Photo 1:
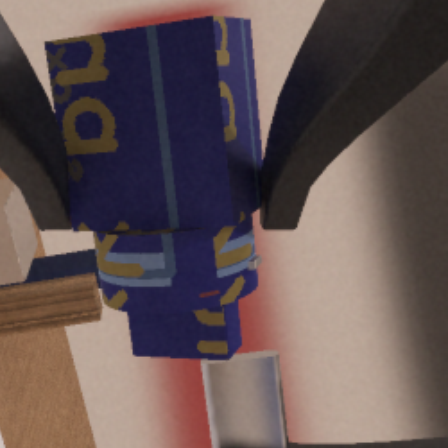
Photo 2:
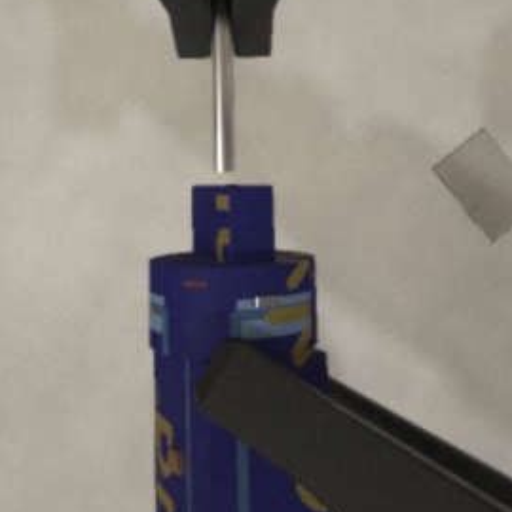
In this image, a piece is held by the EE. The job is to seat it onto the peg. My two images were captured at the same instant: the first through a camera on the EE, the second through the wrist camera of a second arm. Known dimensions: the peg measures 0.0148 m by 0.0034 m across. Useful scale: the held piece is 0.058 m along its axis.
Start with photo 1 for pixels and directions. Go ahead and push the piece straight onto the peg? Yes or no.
No. Roll the piece 22° counterclockwise, as seen from its back end. Move the piece 9.6 mm right. Then guide it straight on.
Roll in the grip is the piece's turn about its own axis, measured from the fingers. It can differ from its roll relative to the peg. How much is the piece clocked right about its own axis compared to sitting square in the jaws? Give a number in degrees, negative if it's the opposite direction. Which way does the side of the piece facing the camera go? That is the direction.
-22
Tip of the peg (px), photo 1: (239, 356)
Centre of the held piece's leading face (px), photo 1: (187, 350)
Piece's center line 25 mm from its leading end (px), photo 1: (171, 220)
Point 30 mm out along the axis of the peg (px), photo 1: (220, 200)
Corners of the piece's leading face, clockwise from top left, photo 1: (132, 356), (149, 341), (243, 344), (229, 361)
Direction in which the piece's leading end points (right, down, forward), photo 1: [0.12, 0.97, 0.22]
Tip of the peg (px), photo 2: (225, 170)
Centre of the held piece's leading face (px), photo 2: (230, 185)
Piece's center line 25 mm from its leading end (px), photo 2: (233, 336)
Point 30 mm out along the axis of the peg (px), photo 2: (228, 365)
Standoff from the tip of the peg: 2.7 mm
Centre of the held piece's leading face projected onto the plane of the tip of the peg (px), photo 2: (229, 169)
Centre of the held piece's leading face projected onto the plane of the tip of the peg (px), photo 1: (189, 364)
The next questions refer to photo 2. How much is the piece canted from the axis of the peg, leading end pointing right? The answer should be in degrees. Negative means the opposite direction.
0
